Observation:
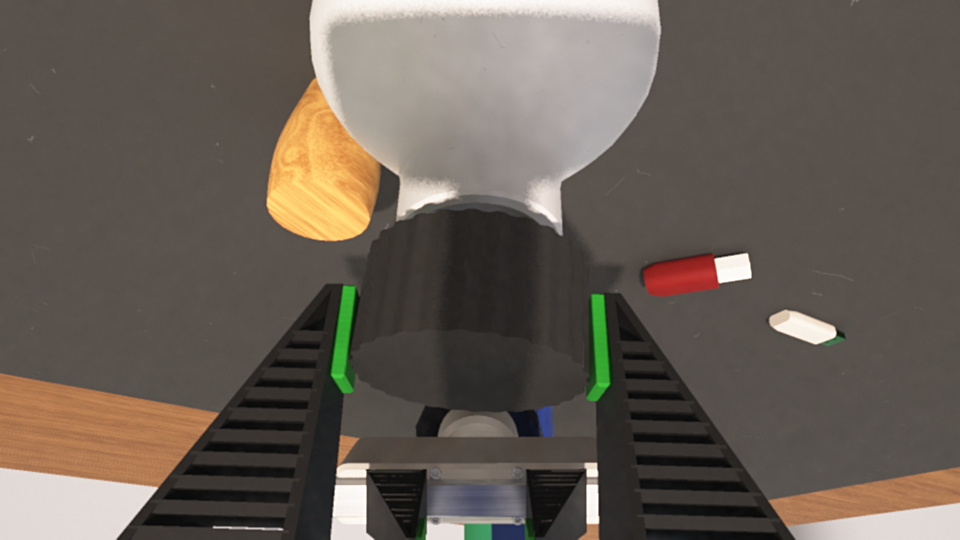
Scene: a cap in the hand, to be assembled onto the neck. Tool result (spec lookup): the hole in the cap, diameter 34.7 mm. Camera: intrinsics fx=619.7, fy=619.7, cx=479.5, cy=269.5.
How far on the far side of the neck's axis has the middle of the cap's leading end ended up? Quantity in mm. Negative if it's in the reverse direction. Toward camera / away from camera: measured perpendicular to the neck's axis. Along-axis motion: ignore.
-5.0

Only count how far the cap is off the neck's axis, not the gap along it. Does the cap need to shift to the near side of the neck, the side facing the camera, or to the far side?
far

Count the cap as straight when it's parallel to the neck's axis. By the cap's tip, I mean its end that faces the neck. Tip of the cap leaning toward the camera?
Yes

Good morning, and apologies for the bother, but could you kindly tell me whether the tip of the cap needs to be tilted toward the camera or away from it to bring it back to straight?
Away

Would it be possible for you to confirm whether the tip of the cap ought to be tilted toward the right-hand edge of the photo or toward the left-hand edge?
It ought to be tilted toward the left-hand edge.

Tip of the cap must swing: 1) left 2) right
1

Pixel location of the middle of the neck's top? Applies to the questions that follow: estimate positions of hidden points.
(478, 244)

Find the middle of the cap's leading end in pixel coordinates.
(477, 271)

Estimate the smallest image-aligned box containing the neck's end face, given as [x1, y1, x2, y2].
[398, 194, 559, 283]

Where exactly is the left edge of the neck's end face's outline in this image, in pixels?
(398, 241)

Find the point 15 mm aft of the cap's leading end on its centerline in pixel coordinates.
(471, 346)

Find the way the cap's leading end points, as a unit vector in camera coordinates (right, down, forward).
[0.07, -0.87, 0.48]

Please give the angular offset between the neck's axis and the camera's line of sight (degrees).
57 deg

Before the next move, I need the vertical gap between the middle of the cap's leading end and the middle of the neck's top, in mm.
9.2 mm

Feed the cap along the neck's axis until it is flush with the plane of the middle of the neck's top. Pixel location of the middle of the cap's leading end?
(479, 230)

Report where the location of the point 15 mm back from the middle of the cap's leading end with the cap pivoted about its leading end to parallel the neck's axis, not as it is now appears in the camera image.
(475, 345)

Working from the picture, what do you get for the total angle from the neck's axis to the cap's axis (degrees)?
3 deg
